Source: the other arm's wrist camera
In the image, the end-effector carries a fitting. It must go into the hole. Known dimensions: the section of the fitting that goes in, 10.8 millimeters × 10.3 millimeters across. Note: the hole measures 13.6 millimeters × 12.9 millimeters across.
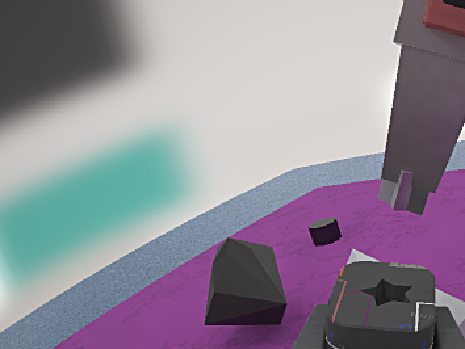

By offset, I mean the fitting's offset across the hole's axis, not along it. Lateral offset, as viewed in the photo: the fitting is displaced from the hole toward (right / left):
Right

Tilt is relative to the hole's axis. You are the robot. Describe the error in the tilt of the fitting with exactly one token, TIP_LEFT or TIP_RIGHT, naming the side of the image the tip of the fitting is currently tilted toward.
TIP_LEFT
